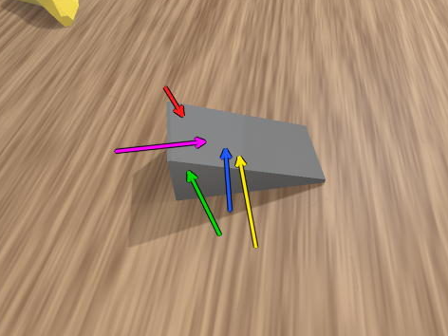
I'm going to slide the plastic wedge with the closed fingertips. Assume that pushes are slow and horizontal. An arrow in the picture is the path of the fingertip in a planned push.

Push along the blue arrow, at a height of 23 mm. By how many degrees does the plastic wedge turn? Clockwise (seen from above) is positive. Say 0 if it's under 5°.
0
